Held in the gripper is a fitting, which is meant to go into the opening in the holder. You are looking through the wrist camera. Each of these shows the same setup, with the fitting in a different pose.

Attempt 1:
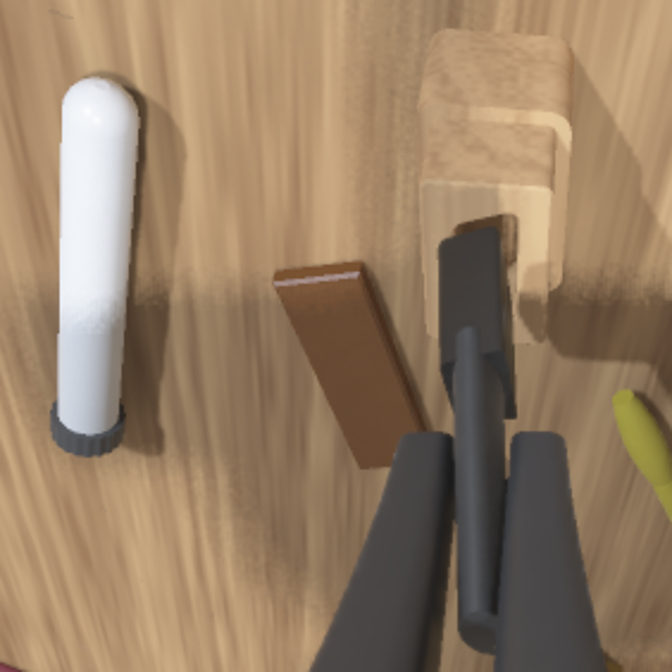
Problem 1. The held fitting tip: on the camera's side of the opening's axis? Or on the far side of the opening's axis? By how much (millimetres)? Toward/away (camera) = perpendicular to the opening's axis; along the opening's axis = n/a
11.1 mm to the camera's side
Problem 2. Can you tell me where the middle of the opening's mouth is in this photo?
x=486, y=269

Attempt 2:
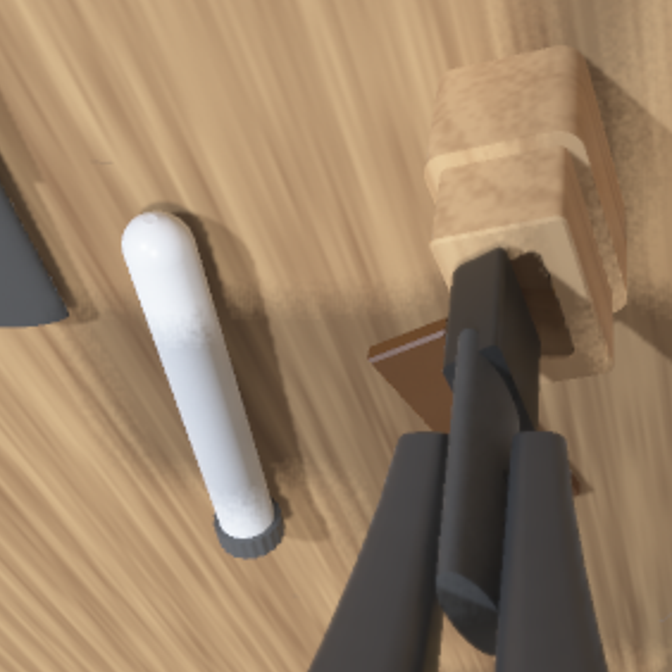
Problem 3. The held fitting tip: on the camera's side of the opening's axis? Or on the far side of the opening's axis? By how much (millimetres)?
2.7 mm to the camera's side
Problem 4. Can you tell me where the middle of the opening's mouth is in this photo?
x=526, y=312

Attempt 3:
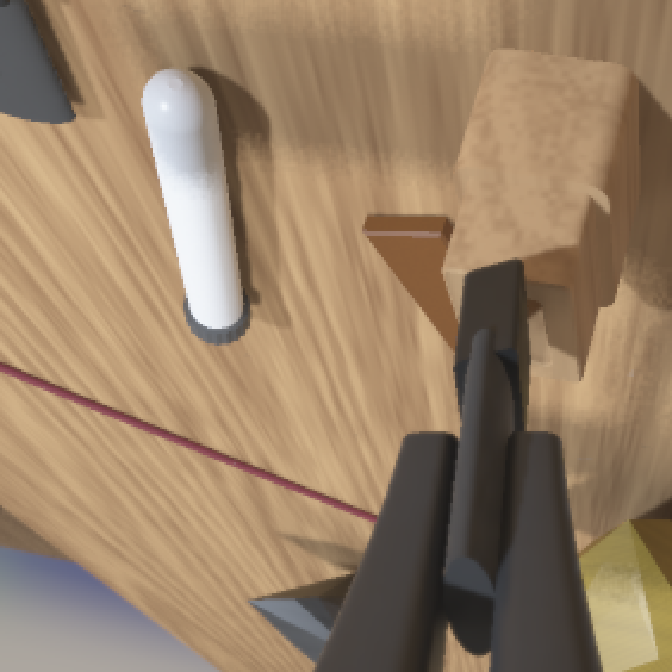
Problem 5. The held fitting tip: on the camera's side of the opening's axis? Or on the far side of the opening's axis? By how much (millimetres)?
11.9 mm to the camera's side
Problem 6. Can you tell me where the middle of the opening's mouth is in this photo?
x=516, y=331

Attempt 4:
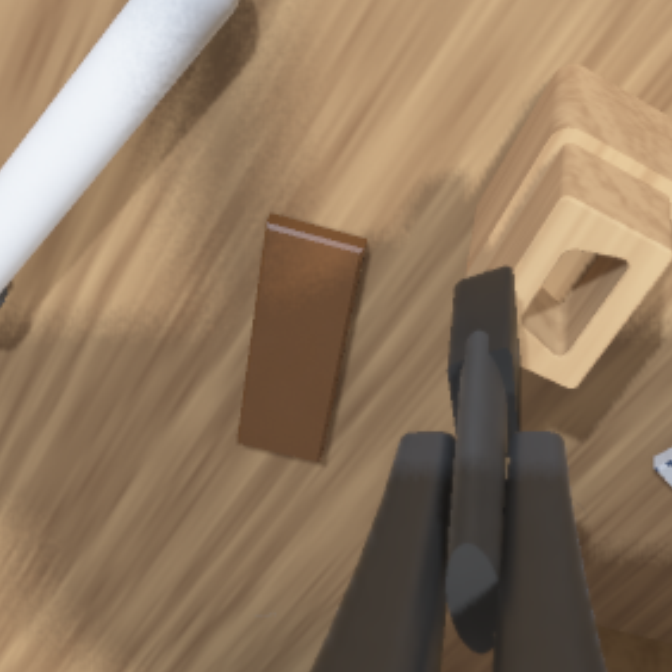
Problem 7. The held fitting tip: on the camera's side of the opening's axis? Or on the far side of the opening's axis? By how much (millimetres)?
2.1 mm to the camera's side
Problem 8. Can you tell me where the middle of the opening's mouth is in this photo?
x=569, y=300

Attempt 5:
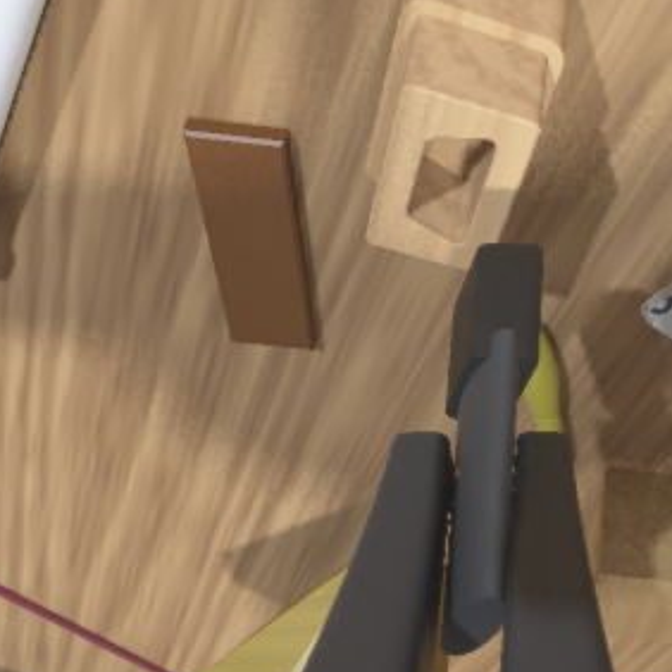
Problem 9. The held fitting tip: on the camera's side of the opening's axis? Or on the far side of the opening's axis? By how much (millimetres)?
0.8 mm to the far side
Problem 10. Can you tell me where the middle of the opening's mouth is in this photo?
x=448, y=189

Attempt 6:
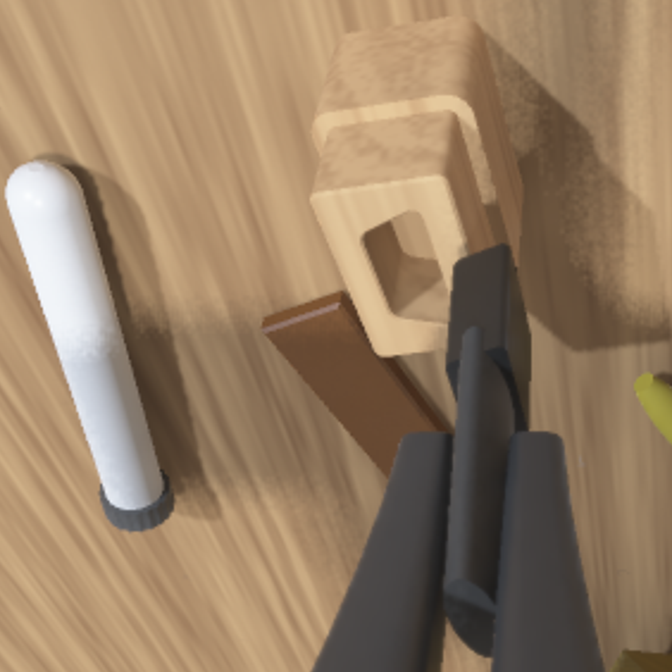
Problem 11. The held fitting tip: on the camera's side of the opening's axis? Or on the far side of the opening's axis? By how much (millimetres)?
2.8 mm to the camera's side
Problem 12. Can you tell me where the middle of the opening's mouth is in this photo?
x=408, y=274
